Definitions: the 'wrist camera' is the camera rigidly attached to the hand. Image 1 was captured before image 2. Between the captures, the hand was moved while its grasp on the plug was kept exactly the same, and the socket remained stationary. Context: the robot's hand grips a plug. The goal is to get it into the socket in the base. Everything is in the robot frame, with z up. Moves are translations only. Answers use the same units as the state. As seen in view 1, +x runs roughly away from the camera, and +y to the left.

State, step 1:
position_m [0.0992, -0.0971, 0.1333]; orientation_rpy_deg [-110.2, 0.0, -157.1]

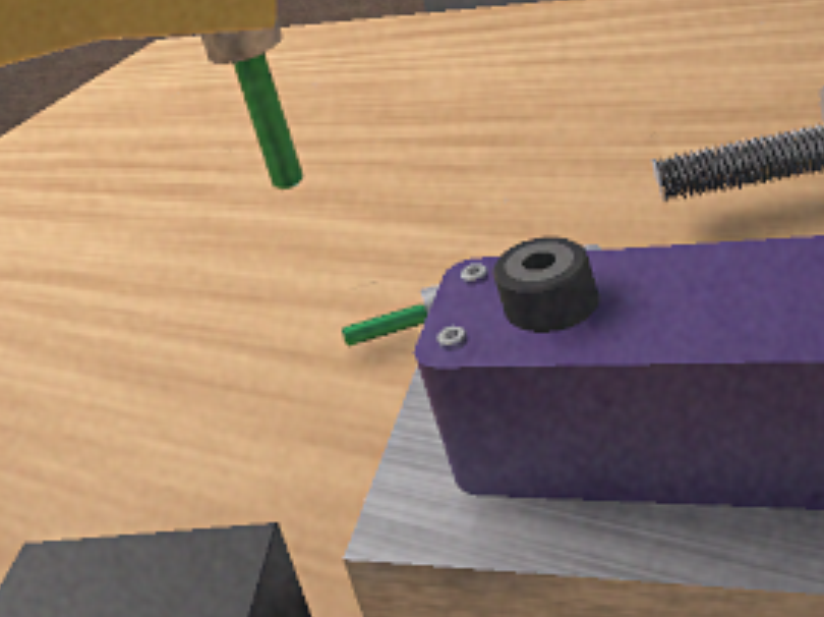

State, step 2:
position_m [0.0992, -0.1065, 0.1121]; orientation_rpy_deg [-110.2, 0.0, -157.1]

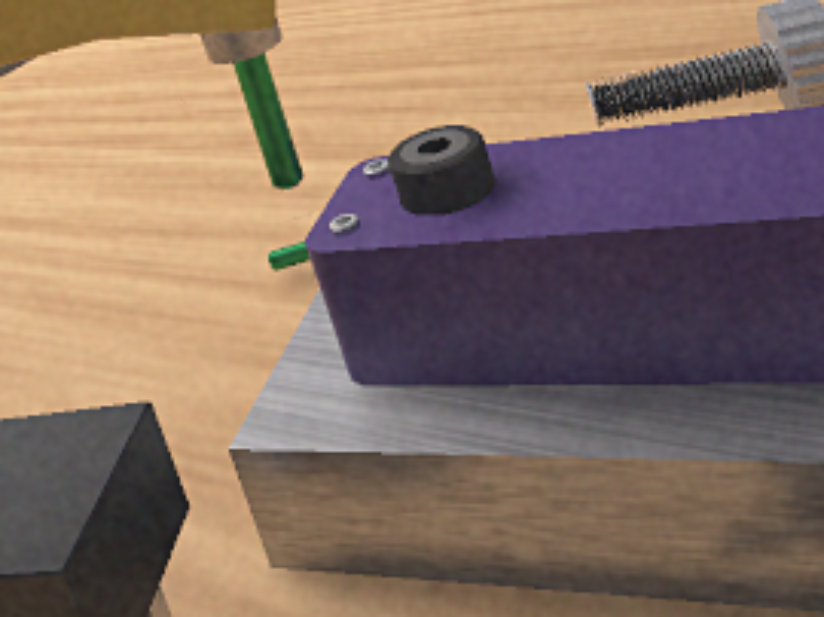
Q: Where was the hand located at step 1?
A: [0.0992, -0.0971, 0.1333]
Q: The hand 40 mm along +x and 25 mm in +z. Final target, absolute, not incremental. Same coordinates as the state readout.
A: [0.1392, -0.1065, 0.1371]
